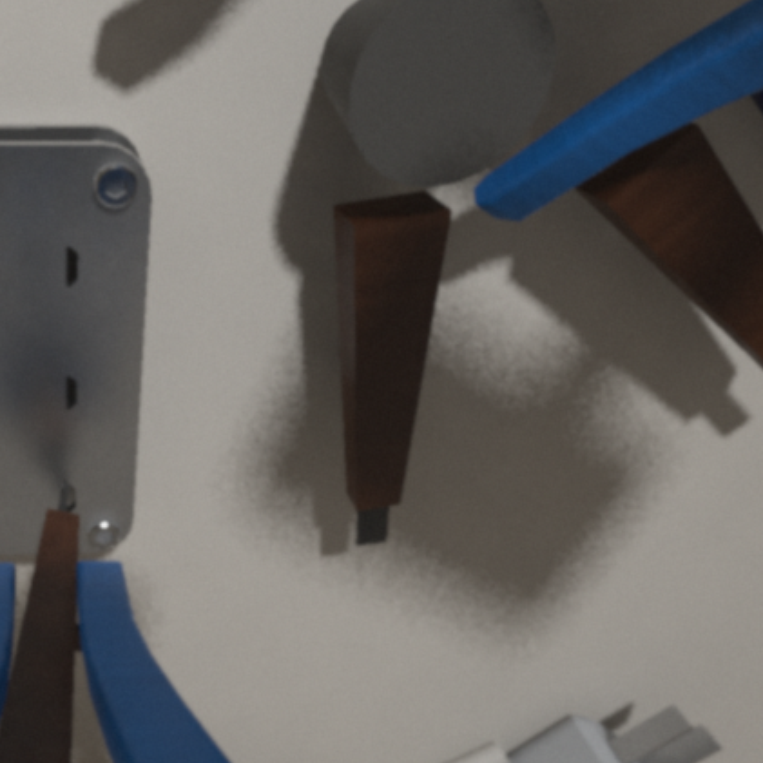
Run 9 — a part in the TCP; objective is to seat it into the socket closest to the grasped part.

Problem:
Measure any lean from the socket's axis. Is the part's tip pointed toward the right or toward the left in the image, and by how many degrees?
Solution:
Toward the right, 6.5°
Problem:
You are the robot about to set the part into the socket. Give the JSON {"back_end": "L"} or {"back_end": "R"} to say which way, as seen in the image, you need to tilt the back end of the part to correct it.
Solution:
{"back_end": "R"}
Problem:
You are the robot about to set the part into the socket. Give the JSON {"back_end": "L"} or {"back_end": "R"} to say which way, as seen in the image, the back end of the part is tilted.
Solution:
{"back_end": "L"}
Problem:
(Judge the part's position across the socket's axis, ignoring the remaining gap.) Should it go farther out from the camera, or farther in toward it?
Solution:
Farther out from the camera, 2.2 mm.
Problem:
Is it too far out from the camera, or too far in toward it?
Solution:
Too far in toward the camera, 2.2 mm.
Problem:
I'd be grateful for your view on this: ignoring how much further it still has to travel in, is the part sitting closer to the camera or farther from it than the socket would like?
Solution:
closer
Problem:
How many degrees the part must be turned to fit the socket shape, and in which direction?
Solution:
10.6° counterclockwise
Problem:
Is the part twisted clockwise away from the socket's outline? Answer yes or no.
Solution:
Yes
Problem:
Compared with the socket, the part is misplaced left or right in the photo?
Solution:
Left
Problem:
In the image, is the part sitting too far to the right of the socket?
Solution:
No
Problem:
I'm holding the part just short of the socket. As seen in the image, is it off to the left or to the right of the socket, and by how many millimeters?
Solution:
To the left, 1.1 mm
